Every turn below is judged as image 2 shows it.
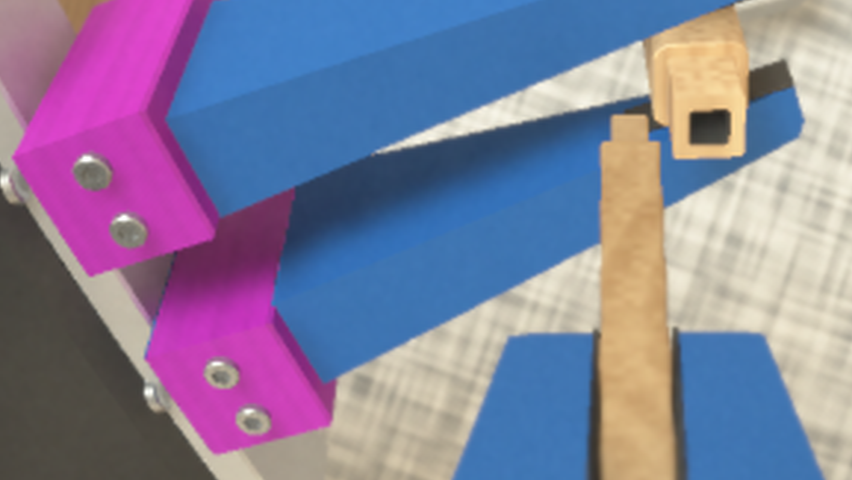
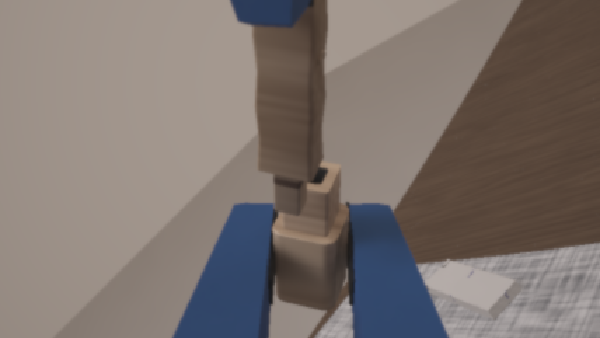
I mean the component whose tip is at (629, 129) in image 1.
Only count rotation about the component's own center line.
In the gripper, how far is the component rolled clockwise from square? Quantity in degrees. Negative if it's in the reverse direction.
0
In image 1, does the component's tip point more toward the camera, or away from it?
Away
